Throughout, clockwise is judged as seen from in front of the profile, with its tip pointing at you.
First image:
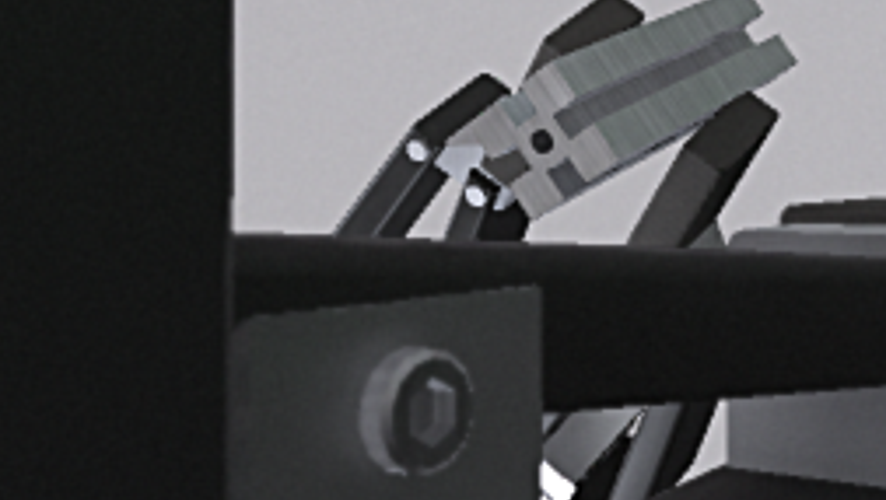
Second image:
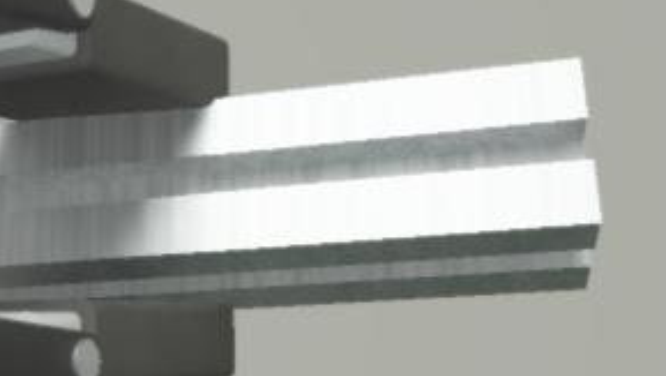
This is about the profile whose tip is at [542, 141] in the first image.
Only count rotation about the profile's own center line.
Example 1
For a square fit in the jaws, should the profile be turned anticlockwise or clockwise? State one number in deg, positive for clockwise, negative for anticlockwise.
-19
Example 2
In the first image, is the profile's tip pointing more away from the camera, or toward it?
toward
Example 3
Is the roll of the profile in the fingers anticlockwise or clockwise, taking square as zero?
clockwise
